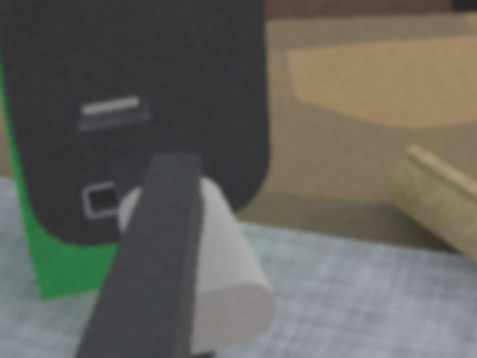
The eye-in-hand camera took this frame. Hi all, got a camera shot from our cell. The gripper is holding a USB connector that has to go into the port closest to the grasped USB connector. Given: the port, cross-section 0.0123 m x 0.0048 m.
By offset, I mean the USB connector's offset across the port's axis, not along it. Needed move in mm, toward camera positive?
-3.6 mm
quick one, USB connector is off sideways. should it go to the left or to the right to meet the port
to the left
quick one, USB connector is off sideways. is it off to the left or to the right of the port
to the right
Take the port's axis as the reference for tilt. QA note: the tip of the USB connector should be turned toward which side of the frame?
Left
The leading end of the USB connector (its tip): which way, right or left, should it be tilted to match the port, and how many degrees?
Left, 2°
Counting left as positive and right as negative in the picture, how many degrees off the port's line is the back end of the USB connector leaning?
2°
